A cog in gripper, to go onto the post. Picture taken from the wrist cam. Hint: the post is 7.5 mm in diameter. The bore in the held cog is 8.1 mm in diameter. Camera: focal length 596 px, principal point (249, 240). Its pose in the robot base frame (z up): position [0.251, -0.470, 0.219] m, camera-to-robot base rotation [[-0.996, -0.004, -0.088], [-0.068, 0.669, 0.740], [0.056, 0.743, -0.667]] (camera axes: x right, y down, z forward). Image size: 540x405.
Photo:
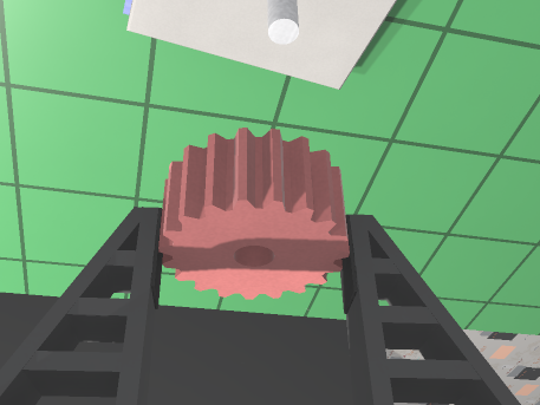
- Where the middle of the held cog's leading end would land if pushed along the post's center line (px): (253, 52)
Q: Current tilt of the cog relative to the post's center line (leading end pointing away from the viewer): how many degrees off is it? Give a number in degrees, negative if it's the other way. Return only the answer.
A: 0
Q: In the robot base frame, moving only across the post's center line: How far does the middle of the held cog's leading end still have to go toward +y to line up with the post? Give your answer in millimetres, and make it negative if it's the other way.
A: -6.7
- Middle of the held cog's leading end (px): (253, 188)
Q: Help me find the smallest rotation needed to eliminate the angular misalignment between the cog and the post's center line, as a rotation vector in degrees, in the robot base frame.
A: [0, 0, 0]
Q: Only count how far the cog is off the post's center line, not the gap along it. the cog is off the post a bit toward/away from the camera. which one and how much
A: away, 5.9 mm
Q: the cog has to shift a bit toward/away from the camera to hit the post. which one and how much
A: toward, 5.9 mm
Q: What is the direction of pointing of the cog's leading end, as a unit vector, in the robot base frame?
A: [-0.04, -0.16, -0.99]
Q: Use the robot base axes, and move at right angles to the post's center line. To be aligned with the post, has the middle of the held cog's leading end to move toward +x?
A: No
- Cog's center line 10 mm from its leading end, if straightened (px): (253, 228)
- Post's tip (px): (283, 31)
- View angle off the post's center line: 38°
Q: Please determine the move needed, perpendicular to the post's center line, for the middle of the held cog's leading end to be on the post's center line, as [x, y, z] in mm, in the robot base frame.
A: [-6.8, -6.7, 1.4]
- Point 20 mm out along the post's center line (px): (286, 90)
